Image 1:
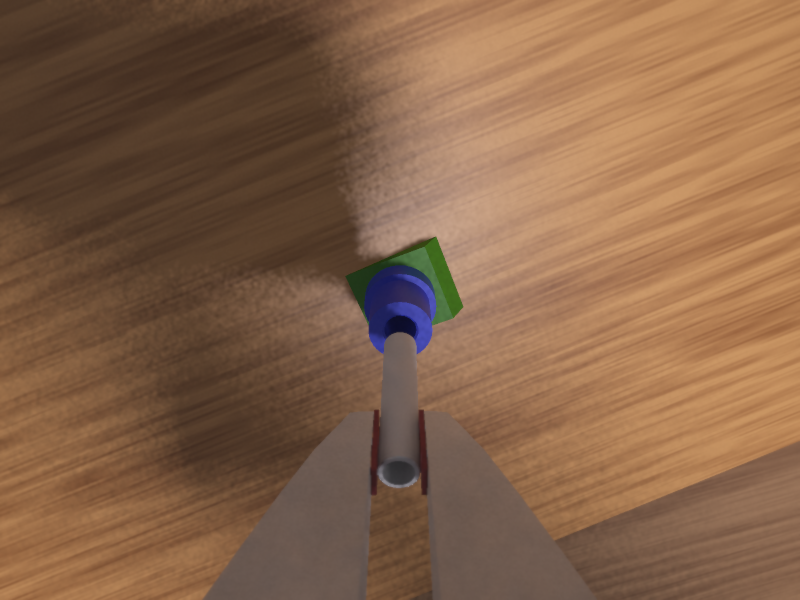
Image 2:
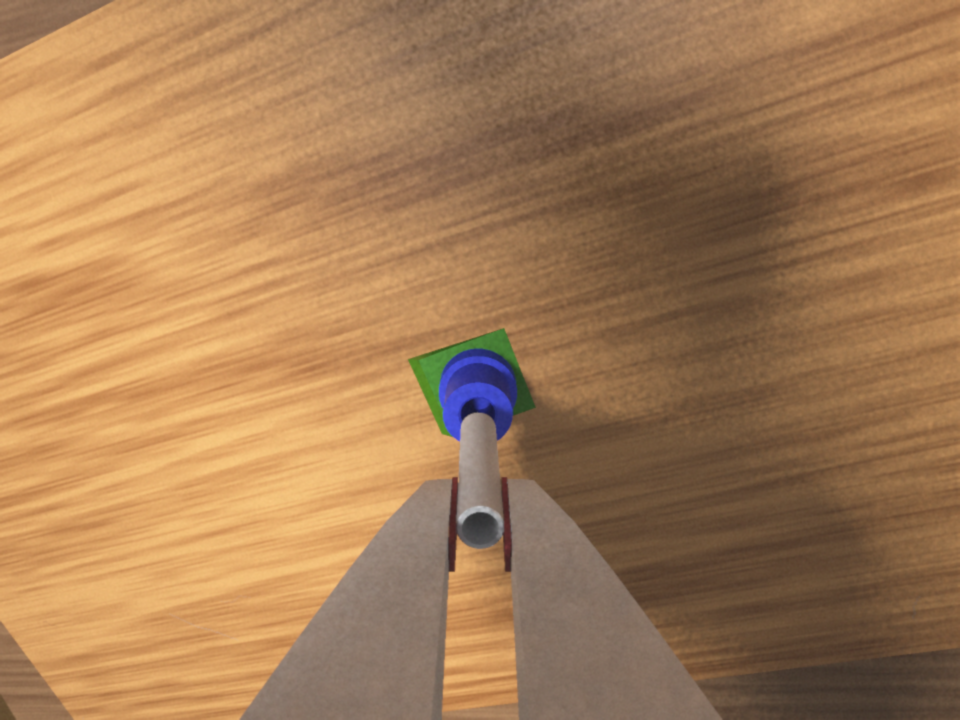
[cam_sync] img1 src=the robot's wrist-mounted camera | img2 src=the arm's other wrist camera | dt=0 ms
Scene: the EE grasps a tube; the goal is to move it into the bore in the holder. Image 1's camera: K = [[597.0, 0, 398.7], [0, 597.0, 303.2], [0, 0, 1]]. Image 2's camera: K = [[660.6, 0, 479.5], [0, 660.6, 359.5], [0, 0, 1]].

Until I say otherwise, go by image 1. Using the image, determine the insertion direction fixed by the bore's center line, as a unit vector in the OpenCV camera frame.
[0.00, -0.44, 0.90]
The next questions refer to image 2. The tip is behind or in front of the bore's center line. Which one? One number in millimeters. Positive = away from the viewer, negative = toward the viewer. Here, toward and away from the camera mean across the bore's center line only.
0
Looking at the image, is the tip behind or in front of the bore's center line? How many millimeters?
0 mm
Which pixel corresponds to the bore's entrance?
(477, 415)
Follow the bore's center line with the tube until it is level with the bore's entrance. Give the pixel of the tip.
(478, 415)
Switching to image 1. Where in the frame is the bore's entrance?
(400, 330)
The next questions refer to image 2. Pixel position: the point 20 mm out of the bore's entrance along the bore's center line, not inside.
(477, 449)
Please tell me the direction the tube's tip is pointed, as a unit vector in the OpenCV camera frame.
[-0.01, -0.28, 0.96]
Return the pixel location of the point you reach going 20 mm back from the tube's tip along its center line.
(478, 463)
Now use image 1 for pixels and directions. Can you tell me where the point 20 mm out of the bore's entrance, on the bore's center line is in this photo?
(400, 367)
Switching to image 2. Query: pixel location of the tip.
(478, 429)
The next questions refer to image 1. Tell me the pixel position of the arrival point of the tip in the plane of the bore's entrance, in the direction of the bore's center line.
(400, 330)
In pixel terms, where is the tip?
(400, 346)
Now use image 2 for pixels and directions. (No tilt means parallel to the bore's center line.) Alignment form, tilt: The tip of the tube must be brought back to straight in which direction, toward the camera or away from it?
The tip must be brought back 3.0° toward the camera.
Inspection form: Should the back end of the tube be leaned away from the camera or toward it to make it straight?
The back end should be leaned 3.0° away from the camera.
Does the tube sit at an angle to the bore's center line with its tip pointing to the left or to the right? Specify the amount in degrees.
0.5° left
